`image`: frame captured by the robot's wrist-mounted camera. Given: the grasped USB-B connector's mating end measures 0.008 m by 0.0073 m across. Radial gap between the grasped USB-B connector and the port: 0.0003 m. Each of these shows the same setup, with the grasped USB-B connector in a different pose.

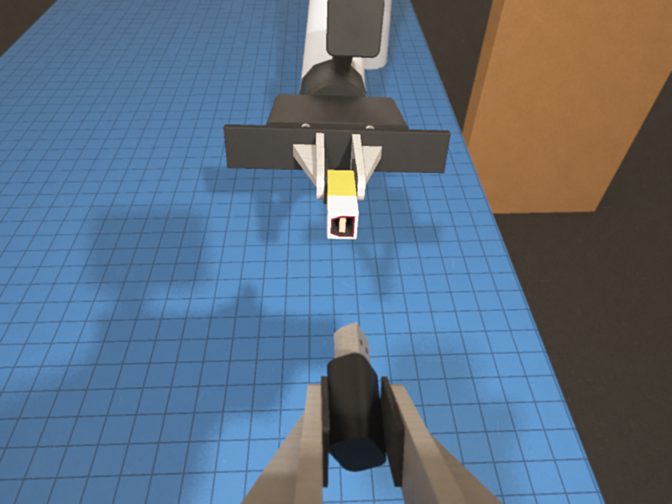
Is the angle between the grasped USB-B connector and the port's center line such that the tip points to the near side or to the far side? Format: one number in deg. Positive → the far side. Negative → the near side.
0

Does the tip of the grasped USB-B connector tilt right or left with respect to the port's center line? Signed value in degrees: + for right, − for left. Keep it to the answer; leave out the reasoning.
0

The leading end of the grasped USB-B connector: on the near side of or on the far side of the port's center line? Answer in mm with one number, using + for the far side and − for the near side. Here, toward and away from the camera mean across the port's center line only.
-9.1

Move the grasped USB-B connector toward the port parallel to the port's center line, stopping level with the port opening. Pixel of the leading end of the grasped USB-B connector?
(342, 206)

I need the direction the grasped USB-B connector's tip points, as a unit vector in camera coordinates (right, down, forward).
[-0.02, -0.61, 0.79]

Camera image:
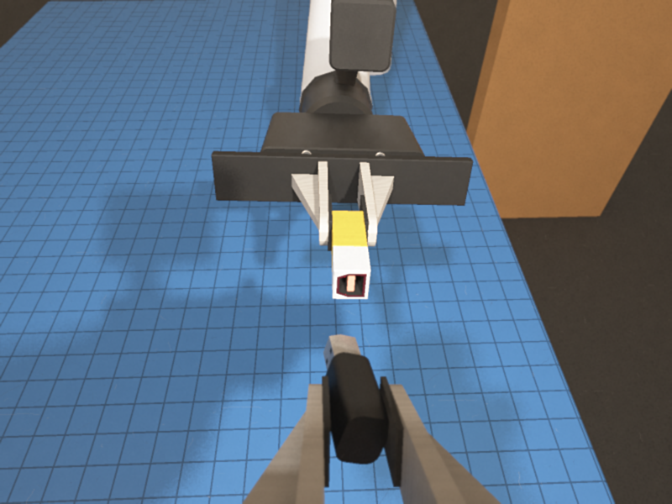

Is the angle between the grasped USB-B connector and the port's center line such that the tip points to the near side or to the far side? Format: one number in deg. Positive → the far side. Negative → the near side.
13

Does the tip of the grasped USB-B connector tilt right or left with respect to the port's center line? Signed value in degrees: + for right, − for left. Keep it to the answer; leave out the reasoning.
-8

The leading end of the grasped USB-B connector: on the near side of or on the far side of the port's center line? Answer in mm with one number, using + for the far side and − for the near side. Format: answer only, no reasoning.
-1.8

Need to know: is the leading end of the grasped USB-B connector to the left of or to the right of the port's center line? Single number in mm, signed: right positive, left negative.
-4.8

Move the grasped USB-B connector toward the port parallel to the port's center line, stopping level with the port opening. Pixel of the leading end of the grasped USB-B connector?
(336, 282)

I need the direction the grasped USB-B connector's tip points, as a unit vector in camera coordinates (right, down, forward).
[-0.15, -0.40, 0.90]

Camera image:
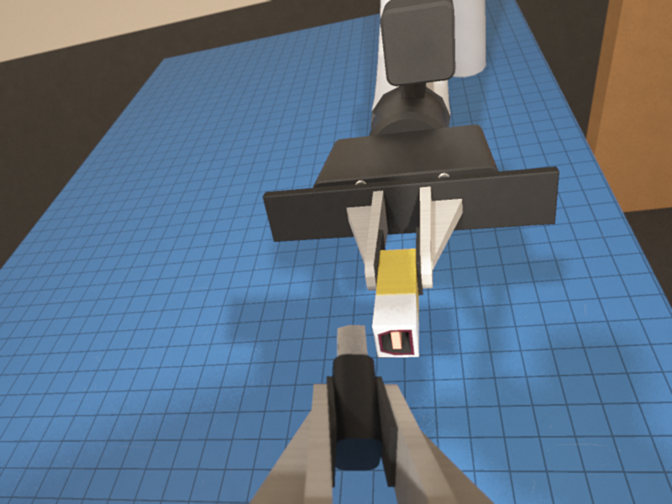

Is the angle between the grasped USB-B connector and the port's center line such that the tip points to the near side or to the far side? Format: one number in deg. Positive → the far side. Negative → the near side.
0

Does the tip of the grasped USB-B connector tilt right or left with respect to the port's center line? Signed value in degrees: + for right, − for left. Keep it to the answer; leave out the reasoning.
-9

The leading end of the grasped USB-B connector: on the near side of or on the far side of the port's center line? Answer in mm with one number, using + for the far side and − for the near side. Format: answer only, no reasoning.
-3.2

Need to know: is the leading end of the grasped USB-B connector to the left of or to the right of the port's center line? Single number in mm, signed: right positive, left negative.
-12.7

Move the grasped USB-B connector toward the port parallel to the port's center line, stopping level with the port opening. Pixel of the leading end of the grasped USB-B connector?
(351, 329)

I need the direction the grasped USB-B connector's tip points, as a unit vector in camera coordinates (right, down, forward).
[-0.02, -0.61, 0.79]

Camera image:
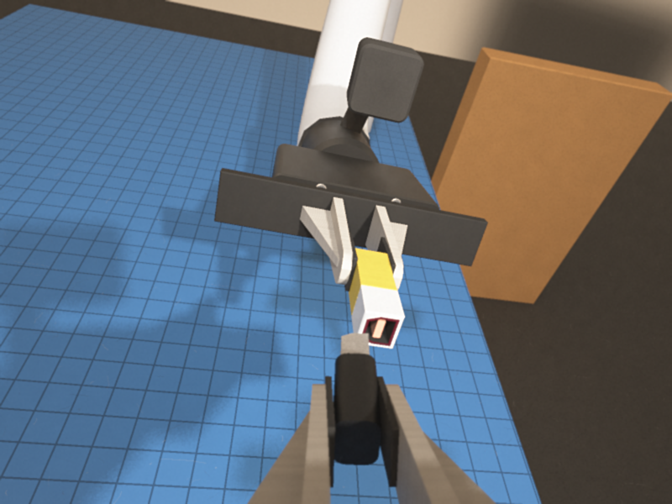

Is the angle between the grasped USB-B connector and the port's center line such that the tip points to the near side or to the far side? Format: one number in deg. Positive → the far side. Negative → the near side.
6

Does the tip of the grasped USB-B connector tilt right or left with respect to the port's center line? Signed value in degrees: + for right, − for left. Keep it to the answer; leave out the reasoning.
3

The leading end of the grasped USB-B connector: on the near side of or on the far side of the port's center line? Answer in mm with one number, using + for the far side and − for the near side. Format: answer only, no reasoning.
-1.9

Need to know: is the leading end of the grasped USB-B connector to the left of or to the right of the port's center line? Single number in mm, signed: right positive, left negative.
-7.7

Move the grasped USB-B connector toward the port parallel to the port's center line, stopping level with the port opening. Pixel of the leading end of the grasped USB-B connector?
(352, 329)

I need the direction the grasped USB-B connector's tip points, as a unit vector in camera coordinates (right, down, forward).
[0.02, -0.43, 0.90]

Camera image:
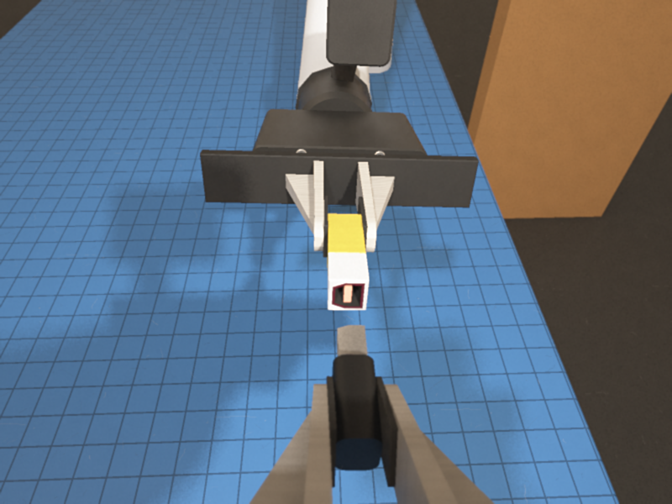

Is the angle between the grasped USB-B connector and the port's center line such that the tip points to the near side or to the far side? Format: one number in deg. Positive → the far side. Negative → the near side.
0

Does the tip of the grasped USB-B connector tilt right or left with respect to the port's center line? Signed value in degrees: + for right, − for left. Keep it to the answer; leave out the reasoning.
0

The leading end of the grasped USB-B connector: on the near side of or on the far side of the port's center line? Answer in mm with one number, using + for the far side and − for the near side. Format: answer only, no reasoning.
0.0

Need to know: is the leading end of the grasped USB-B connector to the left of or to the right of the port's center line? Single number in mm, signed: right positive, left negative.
0.0

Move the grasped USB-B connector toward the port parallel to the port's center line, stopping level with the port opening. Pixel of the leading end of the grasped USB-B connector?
(347, 295)

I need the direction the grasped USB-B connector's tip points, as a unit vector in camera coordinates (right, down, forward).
[-0.02, -0.61, 0.79]

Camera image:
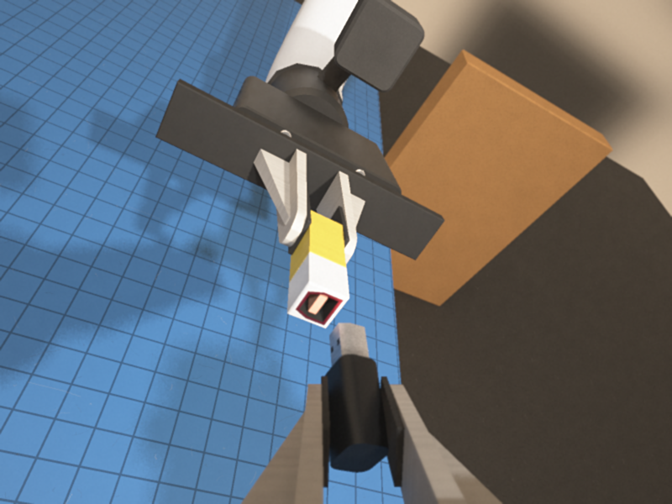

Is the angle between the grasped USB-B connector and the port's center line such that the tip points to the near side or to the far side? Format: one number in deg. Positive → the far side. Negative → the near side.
-6

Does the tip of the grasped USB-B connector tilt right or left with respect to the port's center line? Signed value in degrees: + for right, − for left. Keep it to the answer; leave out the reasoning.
-2

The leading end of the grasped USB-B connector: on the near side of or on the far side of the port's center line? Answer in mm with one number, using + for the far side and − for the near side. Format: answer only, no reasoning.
8.9

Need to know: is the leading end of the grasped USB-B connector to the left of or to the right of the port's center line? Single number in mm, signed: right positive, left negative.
7.1

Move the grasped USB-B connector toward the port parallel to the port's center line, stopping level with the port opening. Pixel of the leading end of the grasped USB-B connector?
(345, 329)

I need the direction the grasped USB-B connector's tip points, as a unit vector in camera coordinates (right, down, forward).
[-0.07, -0.67, 0.74]

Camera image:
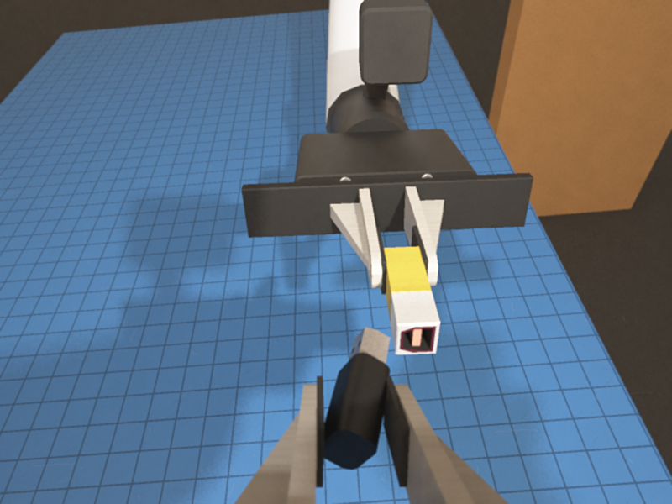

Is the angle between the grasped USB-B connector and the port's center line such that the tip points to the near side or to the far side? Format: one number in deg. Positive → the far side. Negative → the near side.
5

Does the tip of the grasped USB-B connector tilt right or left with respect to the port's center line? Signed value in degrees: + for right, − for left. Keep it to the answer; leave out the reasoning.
13

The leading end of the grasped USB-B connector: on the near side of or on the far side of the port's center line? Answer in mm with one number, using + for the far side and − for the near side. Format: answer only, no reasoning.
-4.3

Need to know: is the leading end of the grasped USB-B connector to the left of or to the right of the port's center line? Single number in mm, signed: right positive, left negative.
-12.5

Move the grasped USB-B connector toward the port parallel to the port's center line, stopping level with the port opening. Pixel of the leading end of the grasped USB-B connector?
(370, 335)

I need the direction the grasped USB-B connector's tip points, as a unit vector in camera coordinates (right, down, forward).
[0.21, -0.54, 0.81]

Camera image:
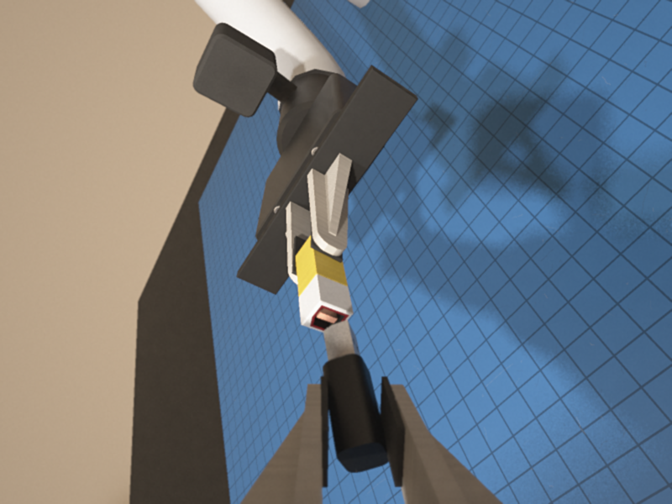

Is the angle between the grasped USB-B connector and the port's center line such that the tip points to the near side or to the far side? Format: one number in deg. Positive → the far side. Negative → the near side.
-5

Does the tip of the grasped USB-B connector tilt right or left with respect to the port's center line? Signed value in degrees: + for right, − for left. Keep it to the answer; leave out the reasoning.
-1

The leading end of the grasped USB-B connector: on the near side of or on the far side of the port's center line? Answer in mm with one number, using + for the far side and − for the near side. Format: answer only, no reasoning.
-13.1

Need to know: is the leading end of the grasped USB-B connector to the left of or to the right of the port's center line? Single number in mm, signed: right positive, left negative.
2.8

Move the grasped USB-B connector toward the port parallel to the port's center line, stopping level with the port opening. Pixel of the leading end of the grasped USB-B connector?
(331, 288)

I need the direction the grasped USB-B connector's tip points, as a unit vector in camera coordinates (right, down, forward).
[-0.15, -0.67, 0.73]
